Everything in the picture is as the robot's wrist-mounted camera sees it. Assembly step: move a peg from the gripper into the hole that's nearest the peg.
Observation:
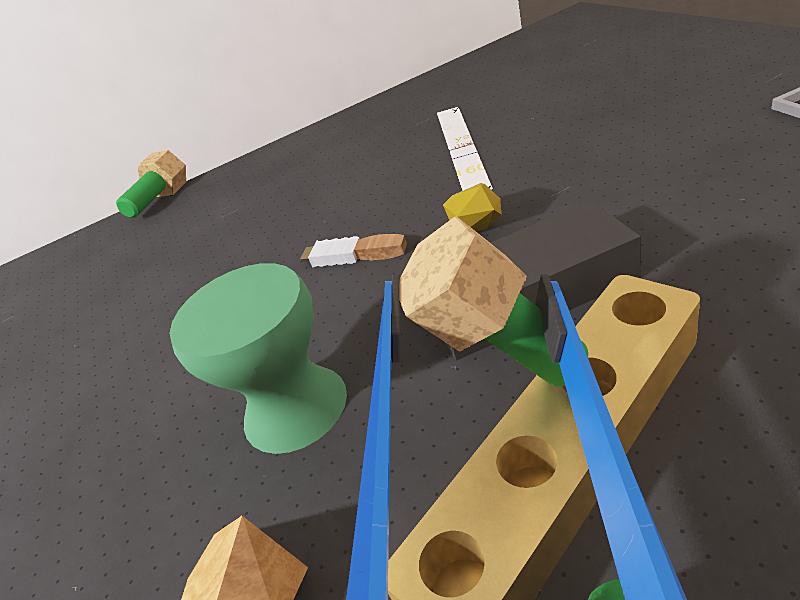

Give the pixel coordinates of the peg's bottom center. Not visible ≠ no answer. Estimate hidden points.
[569, 365]
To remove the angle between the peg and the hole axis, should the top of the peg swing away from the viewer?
yes
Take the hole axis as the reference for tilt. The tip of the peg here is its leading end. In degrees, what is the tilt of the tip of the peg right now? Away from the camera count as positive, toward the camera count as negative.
+6.1°
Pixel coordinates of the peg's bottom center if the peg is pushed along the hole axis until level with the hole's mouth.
[570, 374]
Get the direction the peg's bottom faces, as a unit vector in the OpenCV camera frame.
[0.75, 0.51, 0.42]
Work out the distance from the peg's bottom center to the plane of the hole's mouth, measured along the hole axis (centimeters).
0.49 cm
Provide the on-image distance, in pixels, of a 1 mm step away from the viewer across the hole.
2.3
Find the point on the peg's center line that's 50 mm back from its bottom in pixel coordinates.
[463, 287]
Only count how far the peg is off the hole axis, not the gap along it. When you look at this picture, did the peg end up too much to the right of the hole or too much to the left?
left
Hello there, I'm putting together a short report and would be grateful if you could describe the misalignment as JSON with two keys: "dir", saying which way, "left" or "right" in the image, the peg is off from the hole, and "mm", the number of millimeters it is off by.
{"dir": "left", "mm": 5.4}
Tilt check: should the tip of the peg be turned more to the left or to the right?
left
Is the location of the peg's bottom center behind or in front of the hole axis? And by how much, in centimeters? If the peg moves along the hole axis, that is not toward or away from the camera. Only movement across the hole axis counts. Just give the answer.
behind, 0.16 cm
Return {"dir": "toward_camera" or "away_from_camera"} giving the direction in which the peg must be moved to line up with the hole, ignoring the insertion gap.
{"dir": "toward_camera"}
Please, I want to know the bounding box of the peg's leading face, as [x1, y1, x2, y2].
[552, 346, 586, 383]
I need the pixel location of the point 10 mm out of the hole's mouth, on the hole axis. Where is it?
[585, 356]
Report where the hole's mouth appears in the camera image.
[587, 377]
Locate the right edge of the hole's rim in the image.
[616, 375]
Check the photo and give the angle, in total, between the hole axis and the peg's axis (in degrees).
33.7°
